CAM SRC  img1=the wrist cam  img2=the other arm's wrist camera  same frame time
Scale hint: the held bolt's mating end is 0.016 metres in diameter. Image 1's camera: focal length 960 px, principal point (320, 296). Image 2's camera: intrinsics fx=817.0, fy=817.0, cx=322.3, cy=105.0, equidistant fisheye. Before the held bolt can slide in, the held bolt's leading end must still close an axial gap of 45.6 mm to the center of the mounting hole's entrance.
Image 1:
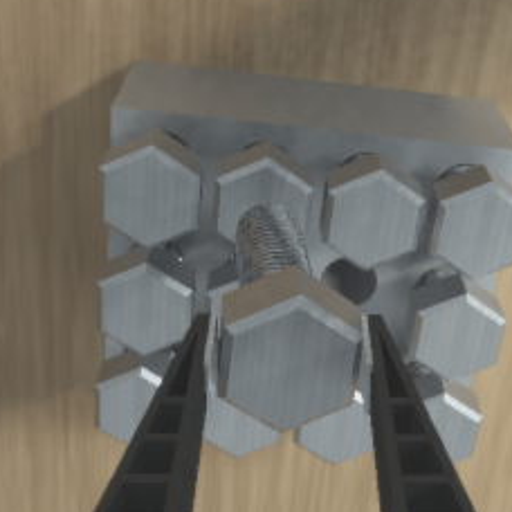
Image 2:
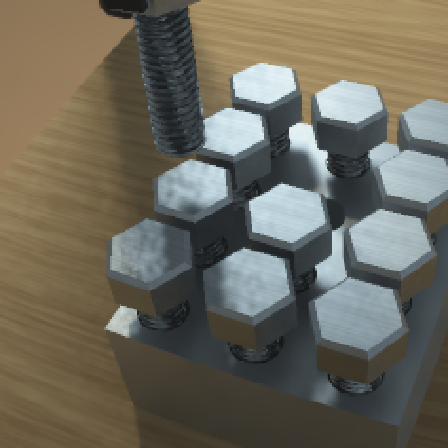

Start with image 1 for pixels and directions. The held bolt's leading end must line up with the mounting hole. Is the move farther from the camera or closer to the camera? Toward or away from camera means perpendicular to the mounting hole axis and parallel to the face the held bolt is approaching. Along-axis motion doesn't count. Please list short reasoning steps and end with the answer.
Image 1: tip at (268, 232), mounting hole at (348, 282)
Image 2: tip at (181, 143), mounting hole at (321, 215)
Let g be the gap along the axis, d the offset away from image 1's camera, and s the offset to the right in image 1
s ≈ -20.2 mm
In image 1 it looks -14.4 mm out along the axis: 0.47 g + 0.88 d + 0.07 s = -14.4
In image 2 it looks 22.3 mm out along the axis: 0.69 g - 0.14 d + 0.71 s = 22.3
Solving: g = 45.2 mm, d = -38.9 mm
=> farther
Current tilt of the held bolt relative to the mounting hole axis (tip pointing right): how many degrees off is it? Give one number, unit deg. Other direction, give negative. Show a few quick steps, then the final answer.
Tip at (268, 232)
50 mm back along its center line: (284, 332)
If it were straight, that would be at (265, 341)
The difference has a component of 20.0 px right
At about 5.24 px/mm, that's 20.0 / 5.24 = 3.8 mm
Its tail end leans asin(3.8 / 50) = 4° that way, so its tip points left
=> -4
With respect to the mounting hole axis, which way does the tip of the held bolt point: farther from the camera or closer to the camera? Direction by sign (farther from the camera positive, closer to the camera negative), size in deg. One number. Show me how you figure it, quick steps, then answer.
If it were straight, the held bolt would be seen about 25° from end-on
It's seen about 23° from end-on
Its tail end leans 25 - 23 = 2° closer to the camera, so its tip points farther from the camera
=> 2
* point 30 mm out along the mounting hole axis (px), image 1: (355, 333)
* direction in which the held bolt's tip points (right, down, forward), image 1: [-0.11, -0.44, 0.89]
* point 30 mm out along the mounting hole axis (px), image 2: (320, 151)
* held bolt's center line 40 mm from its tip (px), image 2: (163, 26)
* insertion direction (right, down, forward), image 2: [0.01, 0.78, 0.63]
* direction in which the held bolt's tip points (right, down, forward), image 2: [0.03, 0.83, 0.56]
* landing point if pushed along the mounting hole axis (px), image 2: (198, 243)
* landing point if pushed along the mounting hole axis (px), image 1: (269, 164)
